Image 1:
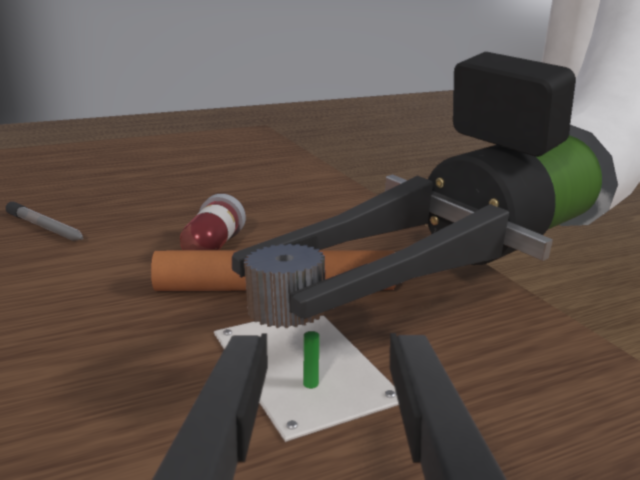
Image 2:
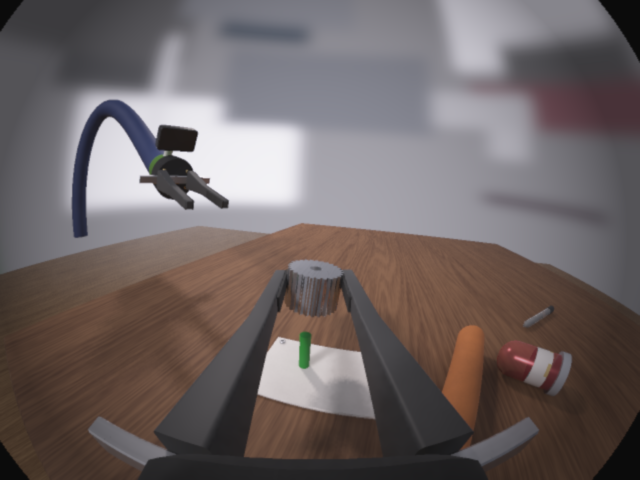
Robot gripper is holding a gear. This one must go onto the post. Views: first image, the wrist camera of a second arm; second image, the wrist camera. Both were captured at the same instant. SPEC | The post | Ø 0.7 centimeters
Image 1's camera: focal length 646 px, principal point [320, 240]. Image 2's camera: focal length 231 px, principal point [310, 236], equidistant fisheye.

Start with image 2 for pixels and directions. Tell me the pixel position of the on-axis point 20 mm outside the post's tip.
[307, 305]

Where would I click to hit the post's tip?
[305, 334]

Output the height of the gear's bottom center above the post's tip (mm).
16 mm

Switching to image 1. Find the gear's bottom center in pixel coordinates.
[287, 310]

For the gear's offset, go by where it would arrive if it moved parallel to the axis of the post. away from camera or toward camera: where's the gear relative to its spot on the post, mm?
toward camera, 6 mm

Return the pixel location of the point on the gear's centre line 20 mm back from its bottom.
[284, 265]

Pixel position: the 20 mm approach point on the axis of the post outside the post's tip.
[312, 294]

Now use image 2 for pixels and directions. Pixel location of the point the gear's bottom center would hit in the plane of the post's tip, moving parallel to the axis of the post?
[309, 324]

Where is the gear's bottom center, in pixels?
[310, 303]

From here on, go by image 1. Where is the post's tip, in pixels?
[311, 335]

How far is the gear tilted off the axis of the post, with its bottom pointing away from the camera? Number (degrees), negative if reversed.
-4

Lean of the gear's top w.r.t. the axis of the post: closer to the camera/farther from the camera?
Farther

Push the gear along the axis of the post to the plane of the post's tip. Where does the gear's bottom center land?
[287, 342]

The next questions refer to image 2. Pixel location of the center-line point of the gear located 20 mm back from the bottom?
[315, 273]
